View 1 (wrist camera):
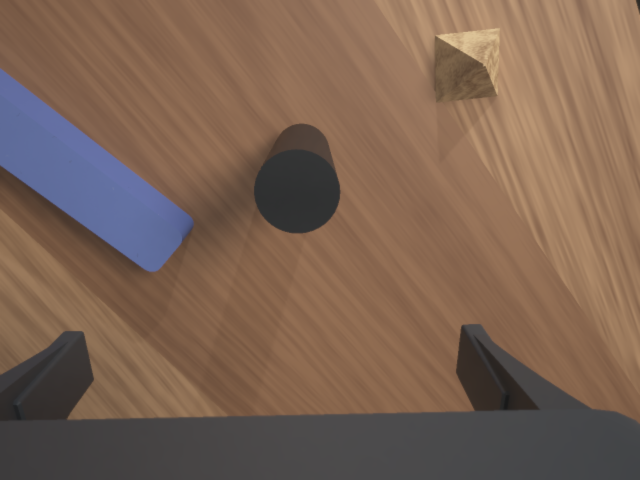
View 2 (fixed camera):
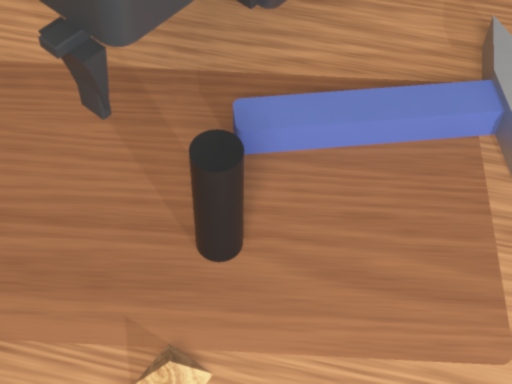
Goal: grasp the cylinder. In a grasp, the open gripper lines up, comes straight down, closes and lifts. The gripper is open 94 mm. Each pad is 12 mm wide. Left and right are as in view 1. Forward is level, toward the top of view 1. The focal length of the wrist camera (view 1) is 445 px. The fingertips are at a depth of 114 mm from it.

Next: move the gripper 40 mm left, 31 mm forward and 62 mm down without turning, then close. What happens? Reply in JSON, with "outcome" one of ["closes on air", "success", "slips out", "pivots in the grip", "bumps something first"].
{"outcome": "bumps something first"}
